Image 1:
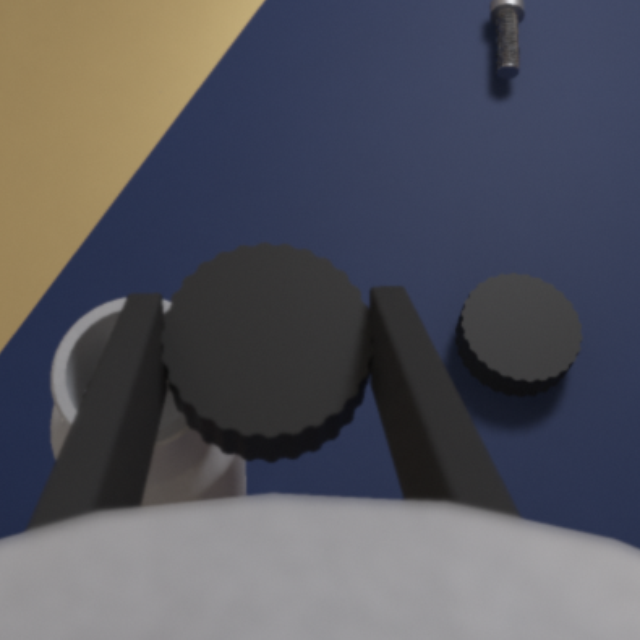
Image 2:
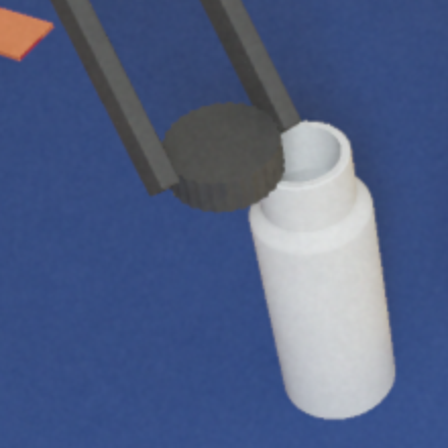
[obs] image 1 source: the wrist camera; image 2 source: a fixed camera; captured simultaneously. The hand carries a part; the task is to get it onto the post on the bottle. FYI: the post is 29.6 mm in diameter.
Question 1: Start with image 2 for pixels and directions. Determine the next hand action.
Move the part 22.5 mm to the right and 7.4 mm further from the camera. Then push it straight on.
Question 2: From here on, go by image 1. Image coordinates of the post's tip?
(134, 369)
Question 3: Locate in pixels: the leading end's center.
(268, 363)
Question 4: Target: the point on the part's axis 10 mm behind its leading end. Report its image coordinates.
(267, 337)
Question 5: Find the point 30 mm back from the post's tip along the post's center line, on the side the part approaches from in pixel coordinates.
(112, 288)
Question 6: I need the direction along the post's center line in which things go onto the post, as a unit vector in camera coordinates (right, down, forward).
[0.00, 0.56, 0.83]
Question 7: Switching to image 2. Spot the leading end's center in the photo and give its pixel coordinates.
(226, 170)
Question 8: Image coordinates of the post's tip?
(301, 153)
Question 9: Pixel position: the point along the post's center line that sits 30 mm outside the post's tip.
(287, 77)
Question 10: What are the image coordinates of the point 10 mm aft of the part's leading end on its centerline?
(221, 145)
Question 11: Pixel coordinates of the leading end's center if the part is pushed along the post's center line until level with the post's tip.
(229, 185)
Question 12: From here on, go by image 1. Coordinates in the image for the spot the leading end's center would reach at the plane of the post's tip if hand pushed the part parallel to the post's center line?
(267, 377)
